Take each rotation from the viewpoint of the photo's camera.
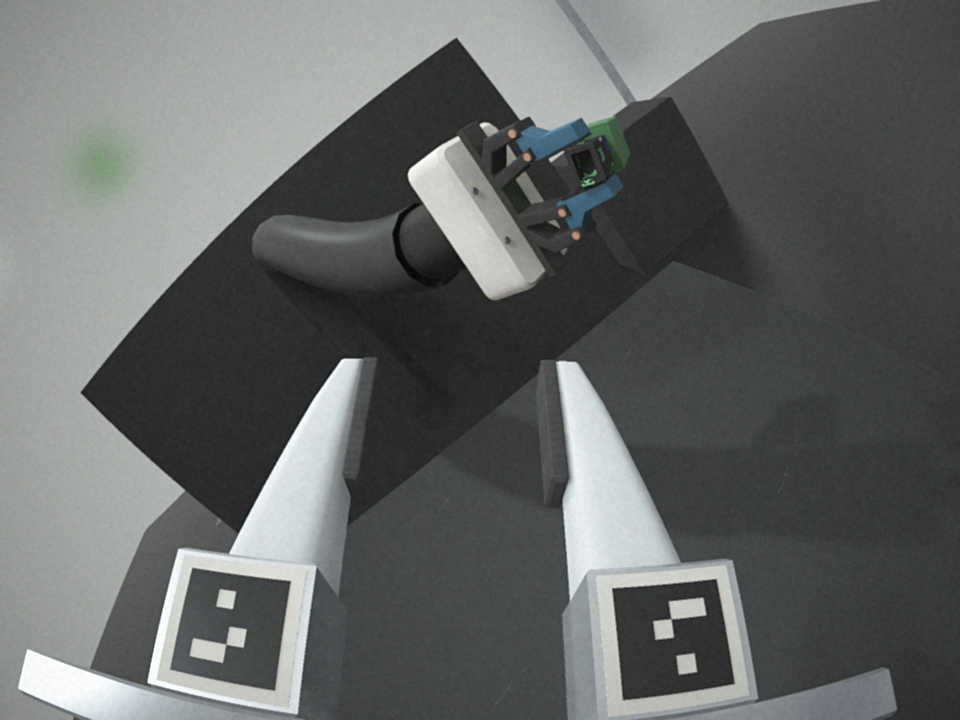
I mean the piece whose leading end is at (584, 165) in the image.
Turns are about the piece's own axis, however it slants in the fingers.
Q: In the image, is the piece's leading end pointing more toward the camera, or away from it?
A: Toward

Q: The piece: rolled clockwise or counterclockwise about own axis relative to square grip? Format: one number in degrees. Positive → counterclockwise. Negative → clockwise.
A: -11.3

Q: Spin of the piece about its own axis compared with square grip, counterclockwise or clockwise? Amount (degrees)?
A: 11.3° clockwise
